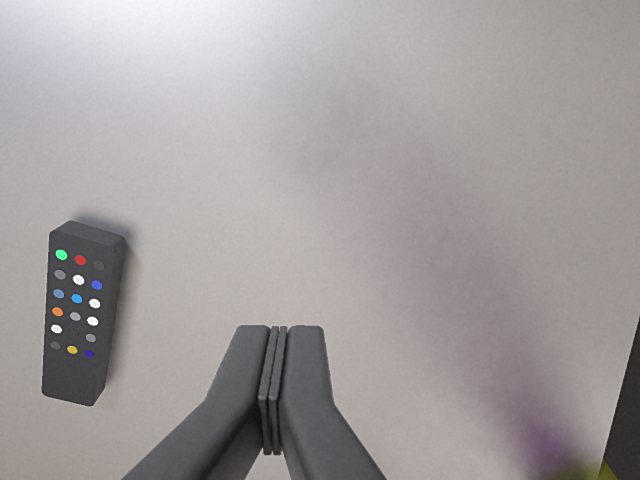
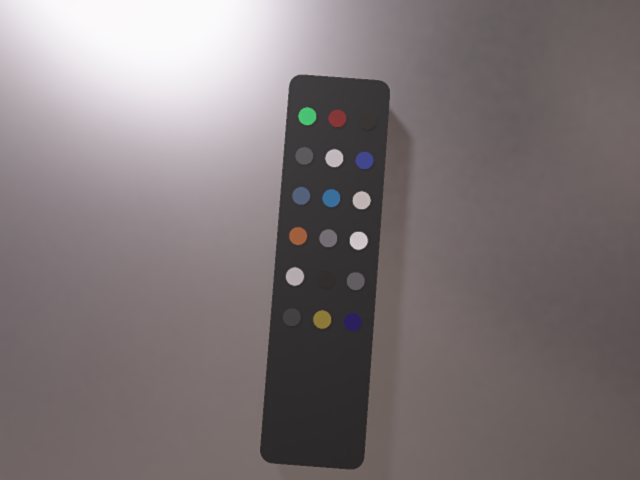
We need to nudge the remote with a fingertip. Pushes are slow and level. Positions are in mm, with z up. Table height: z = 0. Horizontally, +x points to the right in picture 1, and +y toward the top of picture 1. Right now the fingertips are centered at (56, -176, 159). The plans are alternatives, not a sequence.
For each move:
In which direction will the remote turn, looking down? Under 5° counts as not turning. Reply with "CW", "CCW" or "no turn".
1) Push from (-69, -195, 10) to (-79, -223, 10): no turn
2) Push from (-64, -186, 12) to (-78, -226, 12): no turn
